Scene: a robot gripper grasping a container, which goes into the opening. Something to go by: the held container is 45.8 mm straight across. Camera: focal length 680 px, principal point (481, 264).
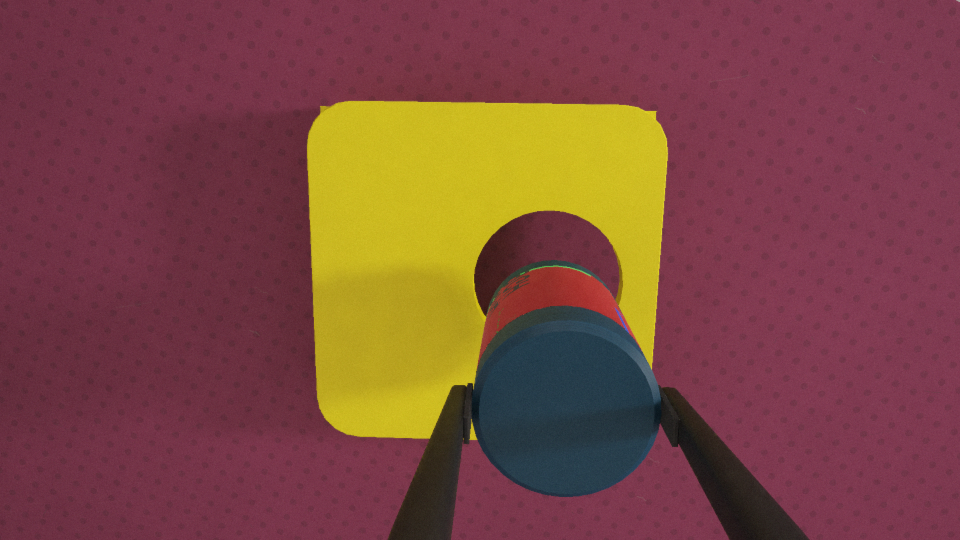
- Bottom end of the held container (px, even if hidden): (552, 323)
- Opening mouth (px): (547, 284)
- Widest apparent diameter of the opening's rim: 150 px
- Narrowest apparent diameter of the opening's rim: 143 px
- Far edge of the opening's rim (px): (564, 353)
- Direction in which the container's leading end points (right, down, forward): [0.06, -0.21, 0.98]

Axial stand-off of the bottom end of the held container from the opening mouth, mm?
Can't tell exactly when looking along the axis: probably 15 to 42 mm. A look from the side would settle it.
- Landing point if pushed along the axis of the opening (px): (548, 307)
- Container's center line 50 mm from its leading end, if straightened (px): (565, 379)

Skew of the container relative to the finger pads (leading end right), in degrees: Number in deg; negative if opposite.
2

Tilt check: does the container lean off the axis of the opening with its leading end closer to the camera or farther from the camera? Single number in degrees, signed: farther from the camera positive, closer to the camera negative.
1

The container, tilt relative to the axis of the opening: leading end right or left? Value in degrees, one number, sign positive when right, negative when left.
1

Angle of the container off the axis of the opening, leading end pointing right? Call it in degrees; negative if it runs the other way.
1

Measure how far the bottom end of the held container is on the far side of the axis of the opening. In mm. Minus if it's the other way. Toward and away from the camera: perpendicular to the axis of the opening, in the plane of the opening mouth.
8.8

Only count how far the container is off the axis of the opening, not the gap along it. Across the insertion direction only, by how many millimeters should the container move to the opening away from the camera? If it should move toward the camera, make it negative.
-8.8 mm
